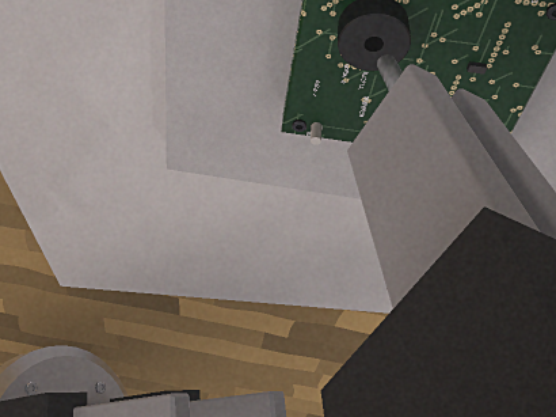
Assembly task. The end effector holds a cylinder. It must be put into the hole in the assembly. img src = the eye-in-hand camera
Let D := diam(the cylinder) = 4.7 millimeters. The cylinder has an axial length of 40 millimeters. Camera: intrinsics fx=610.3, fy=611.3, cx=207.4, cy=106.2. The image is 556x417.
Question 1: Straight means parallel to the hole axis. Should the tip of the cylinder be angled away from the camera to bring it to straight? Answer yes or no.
no

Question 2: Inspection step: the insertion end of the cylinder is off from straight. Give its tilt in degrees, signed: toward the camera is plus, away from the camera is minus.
-12.7°

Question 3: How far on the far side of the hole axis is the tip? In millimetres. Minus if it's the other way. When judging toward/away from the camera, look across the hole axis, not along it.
-2.1

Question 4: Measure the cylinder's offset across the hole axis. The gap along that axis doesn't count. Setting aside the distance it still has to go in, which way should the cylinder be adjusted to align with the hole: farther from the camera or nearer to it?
Farther
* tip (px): (386, 63)
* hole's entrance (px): (373, 44)
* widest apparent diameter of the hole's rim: 20 px
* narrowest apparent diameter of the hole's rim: 15 px
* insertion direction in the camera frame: [0.17, -0.67, 0.73]
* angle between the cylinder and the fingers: 0.0°
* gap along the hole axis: 11.3 mm
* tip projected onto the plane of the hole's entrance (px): (384, 36)
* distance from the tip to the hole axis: 3.5 mm
